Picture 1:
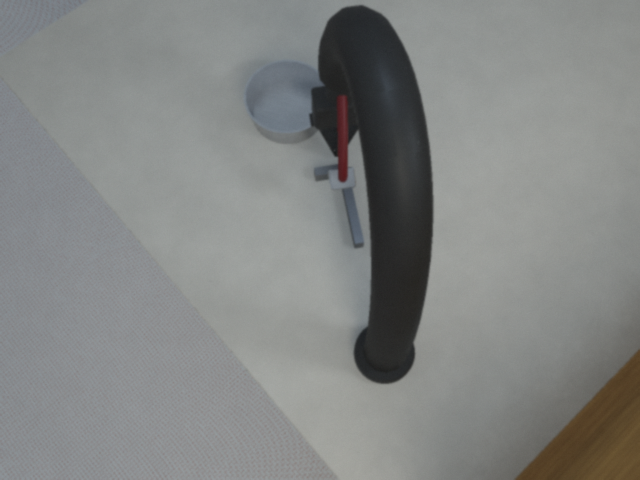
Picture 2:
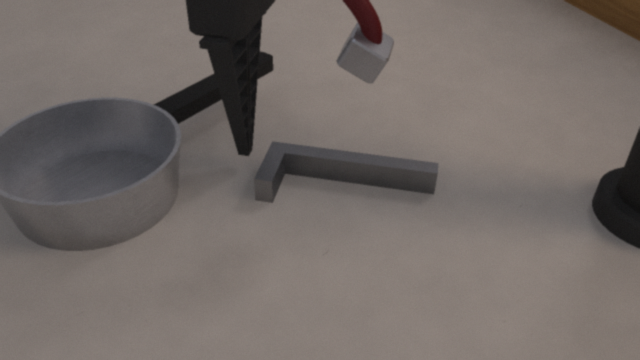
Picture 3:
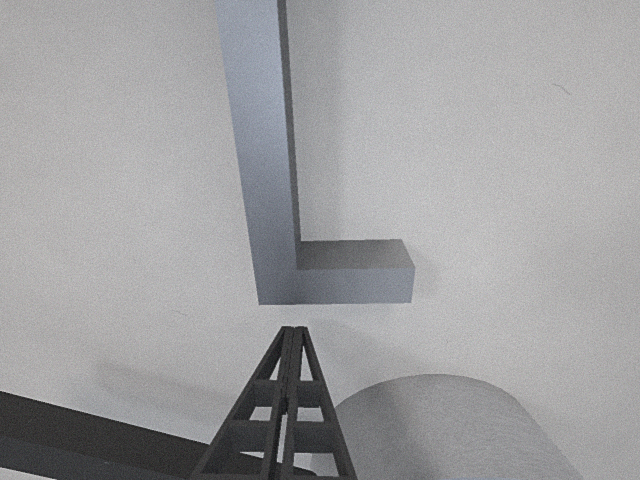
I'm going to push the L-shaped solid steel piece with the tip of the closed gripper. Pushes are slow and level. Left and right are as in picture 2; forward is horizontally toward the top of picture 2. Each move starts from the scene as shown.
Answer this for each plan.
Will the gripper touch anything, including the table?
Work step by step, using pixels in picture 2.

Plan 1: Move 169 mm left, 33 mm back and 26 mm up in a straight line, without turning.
Path of the gripper's tip: (245, 152) to (23, 146)
Height above the table: 15 mm to 40 mm
After 42 mm, a finger hits the pan at (178, 128).
Answer: Yes.

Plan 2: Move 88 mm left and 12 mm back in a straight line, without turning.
Path of the gripper's tip: (245, 152) to (139, 159)
Height above the table: 15 mm to 15 mm
After 42 mm, a finger hits the pan at (172, 116).
Answer: Yes.
